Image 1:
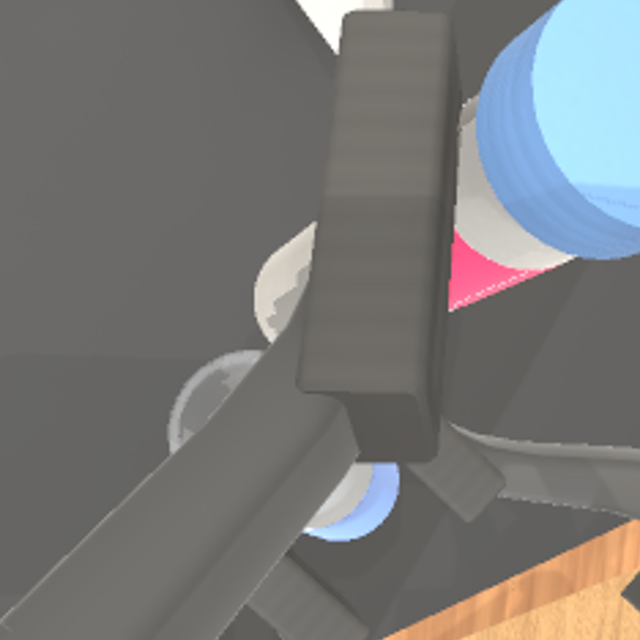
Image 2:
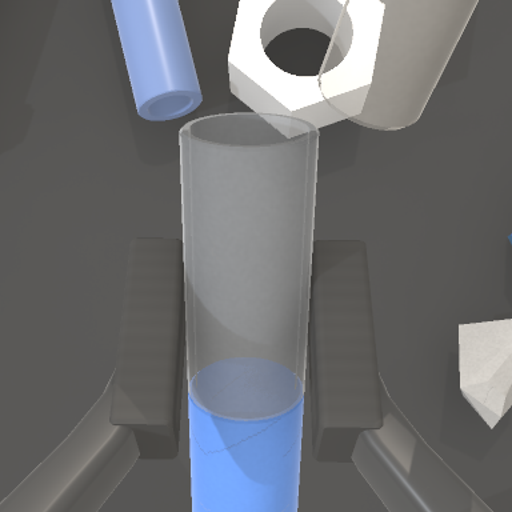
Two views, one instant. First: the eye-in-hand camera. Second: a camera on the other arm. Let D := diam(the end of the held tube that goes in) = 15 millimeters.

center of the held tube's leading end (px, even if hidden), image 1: (314, 301)
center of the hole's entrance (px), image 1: (247, 428)
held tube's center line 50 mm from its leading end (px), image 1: (451, 220)
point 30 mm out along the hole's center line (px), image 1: (181, 391)
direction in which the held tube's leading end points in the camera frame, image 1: [-0.40, 0.22, 0.89]
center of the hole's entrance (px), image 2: (249, 128)
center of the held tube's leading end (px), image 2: (367, 100)
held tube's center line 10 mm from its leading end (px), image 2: (396, 33)
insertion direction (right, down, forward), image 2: [0.00, 0.88, 0.48]
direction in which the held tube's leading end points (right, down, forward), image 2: [-0.23, 0.64, 0.73]
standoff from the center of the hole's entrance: 2.9 mm
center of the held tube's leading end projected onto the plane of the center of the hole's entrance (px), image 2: (365, 121)
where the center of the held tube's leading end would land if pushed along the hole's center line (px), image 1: (318, 306)
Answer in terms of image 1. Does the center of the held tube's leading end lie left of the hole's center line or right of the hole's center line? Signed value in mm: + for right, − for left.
7.8
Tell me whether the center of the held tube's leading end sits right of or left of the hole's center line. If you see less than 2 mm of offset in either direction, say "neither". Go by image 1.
right
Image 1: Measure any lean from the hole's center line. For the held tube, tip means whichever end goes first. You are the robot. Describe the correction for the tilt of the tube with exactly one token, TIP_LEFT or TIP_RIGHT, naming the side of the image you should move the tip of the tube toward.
TIP_RIGHT
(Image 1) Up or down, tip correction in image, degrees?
Down 2°
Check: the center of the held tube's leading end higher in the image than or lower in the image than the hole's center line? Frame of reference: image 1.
higher
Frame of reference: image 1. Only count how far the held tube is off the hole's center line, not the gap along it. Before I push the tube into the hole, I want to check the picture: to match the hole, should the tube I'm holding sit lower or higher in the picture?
lower
